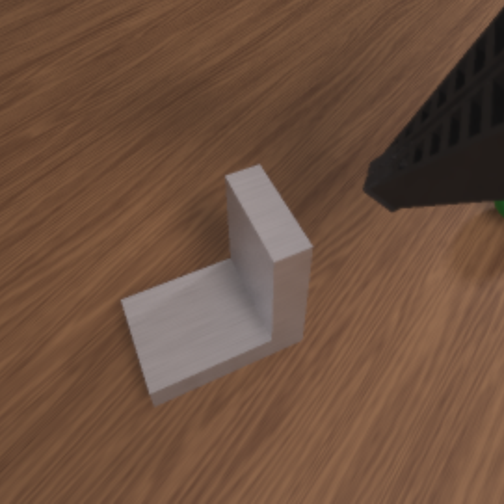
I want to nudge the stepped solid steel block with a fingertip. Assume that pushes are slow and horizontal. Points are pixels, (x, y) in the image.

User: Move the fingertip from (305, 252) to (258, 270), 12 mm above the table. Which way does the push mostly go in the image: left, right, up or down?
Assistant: left

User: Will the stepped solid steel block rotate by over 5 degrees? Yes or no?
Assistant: Yes
